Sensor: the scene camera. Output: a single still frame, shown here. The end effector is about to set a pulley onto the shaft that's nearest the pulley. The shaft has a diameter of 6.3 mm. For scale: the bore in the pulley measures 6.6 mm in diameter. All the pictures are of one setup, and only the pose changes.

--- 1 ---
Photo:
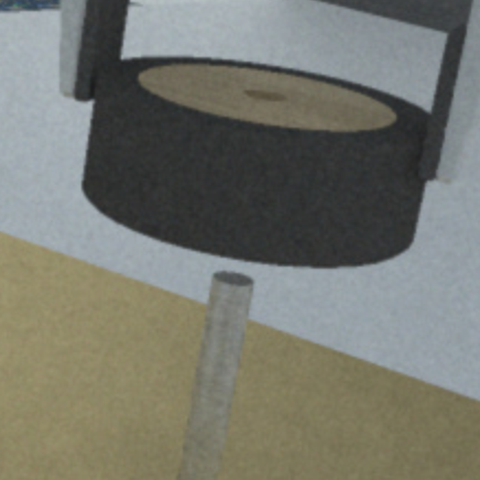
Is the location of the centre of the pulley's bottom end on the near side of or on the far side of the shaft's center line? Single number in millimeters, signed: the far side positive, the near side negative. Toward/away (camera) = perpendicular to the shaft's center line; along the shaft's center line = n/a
0.0
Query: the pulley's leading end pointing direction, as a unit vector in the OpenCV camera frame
[-0.12, 0.93, 0.34]

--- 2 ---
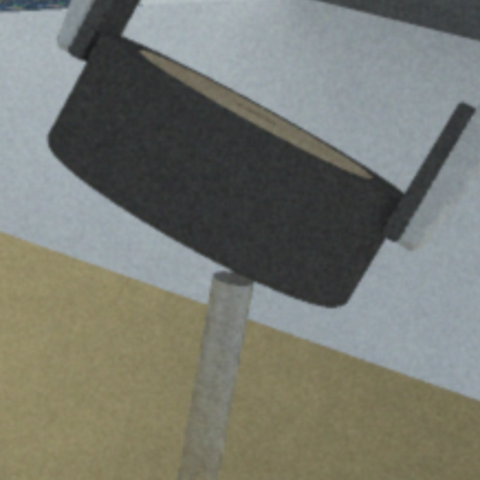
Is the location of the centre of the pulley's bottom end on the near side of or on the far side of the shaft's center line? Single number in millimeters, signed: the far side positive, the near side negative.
-7.2
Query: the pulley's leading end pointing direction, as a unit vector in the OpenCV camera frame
[-0.46, 0.85, 0.23]

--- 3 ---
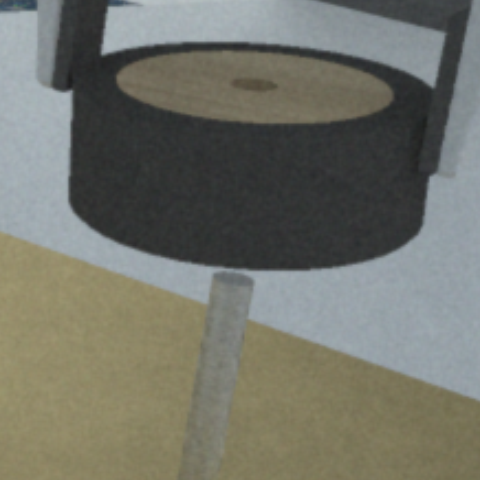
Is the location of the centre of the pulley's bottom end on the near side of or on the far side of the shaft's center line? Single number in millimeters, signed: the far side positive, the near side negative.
-12.3
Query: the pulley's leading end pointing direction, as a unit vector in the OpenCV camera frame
[-0.03, 0.92, 0.39]

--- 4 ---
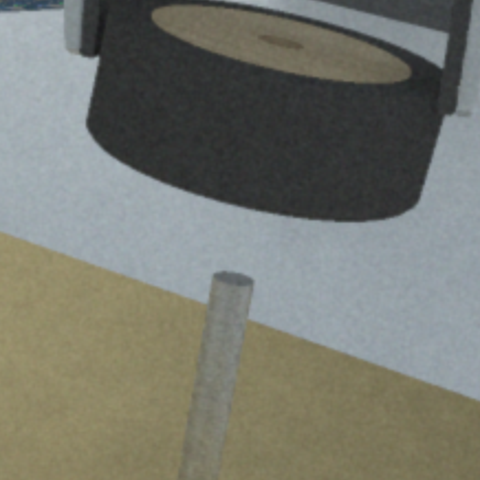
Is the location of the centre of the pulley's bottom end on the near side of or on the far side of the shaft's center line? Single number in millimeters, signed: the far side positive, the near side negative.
-1.7
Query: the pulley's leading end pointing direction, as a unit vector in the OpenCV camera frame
[-0.19, 0.91, 0.37]

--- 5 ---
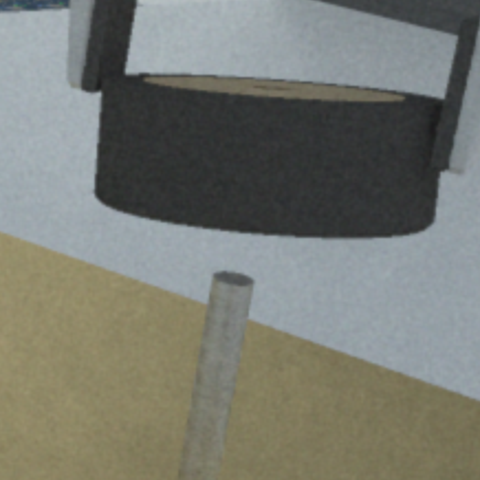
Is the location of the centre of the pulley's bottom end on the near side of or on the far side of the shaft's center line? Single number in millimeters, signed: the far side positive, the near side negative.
-2.4
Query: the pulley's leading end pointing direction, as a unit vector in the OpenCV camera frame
[-0.06, 0.98, 0.20]

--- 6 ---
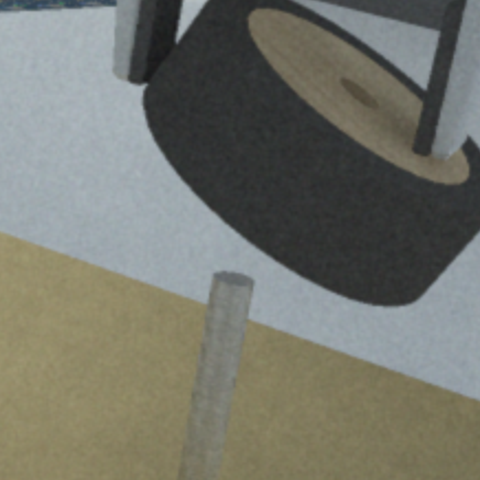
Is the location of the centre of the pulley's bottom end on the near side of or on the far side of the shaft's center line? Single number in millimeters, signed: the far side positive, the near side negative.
-5.7
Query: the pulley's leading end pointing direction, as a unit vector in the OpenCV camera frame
[-0.52, 0.71, 0.47]

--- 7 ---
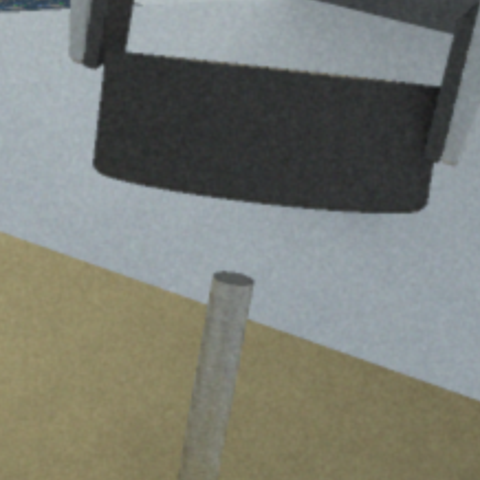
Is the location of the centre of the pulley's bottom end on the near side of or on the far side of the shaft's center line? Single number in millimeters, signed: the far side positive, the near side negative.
1.2
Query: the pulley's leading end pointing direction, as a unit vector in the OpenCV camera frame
[-0.11, 0.98, 0.17]

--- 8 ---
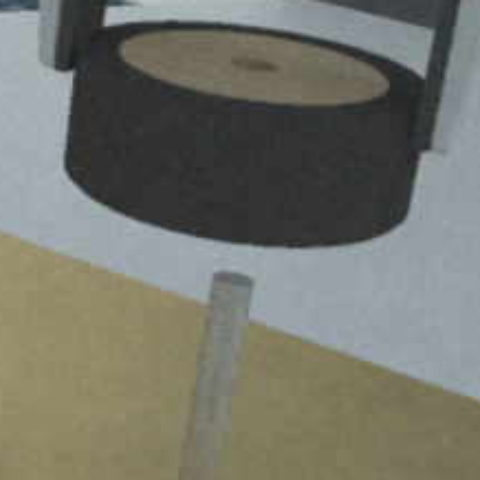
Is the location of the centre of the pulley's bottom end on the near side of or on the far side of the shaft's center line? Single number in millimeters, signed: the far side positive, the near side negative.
-7.2
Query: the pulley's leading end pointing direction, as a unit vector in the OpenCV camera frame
[-0.10, 0.92, 0.39]
